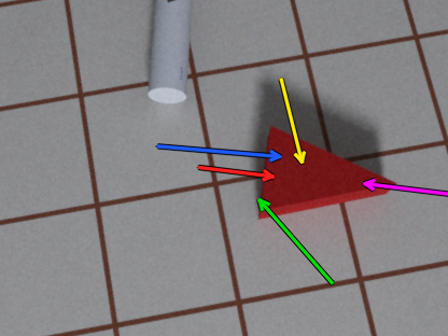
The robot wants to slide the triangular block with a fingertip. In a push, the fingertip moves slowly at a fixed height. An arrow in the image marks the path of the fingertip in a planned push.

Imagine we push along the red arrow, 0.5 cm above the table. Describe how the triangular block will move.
It slides along with almost no turn.
